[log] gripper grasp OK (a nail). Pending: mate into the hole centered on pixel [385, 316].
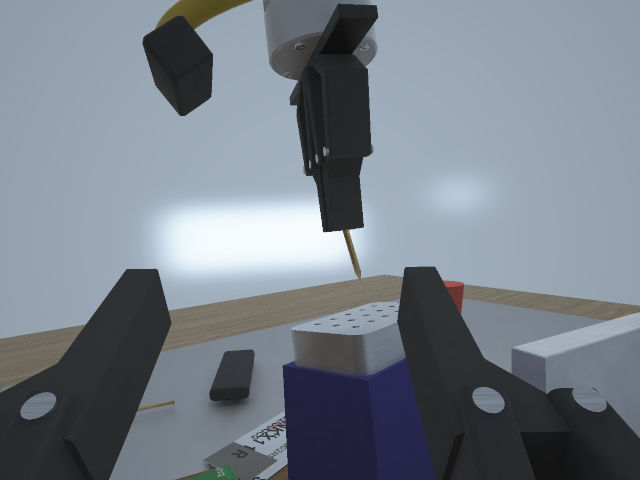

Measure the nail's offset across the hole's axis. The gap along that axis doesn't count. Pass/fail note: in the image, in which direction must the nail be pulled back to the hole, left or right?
Right
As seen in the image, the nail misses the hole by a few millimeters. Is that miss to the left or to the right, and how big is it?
To the left, 11.3 mm
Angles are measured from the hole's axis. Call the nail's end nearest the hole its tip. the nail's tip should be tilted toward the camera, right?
yes
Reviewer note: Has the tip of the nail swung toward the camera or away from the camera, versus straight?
The tip has swung 11.0° away from the camera.
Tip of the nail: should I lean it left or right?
Left.
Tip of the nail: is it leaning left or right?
Right.
